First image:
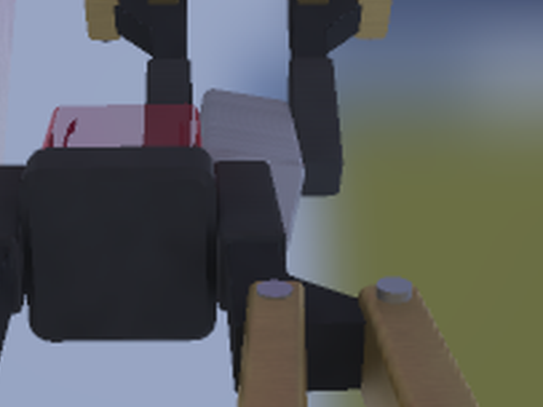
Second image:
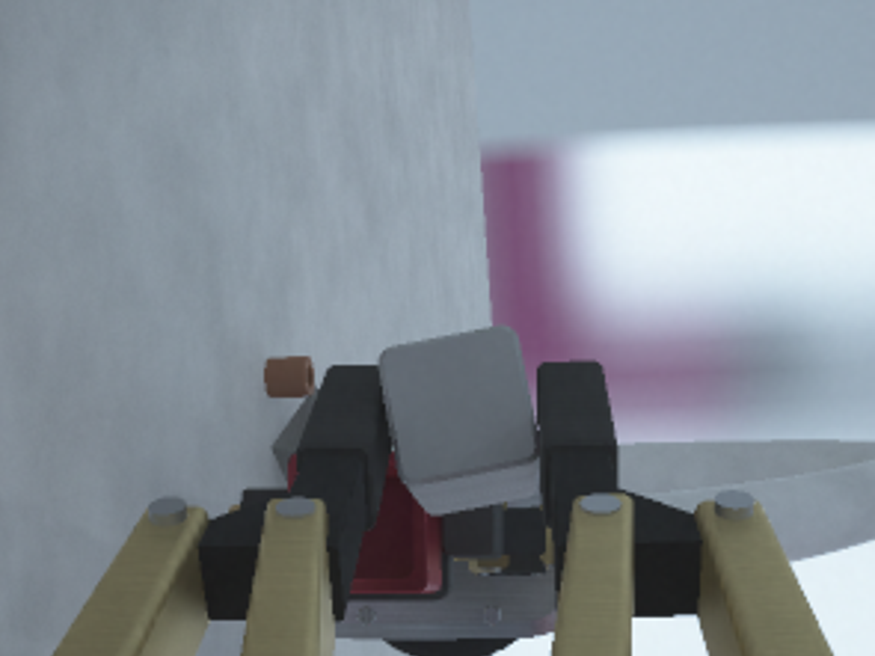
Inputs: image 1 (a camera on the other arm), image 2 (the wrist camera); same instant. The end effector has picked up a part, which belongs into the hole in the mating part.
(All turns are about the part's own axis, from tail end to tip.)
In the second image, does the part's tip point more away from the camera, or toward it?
away

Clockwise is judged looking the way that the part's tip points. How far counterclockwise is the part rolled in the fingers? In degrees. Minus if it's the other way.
+10

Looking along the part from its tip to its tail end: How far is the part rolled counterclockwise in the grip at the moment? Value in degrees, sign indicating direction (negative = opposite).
-10

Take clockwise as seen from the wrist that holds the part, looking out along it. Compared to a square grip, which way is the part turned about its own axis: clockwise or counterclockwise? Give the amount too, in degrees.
10° counterclockwise
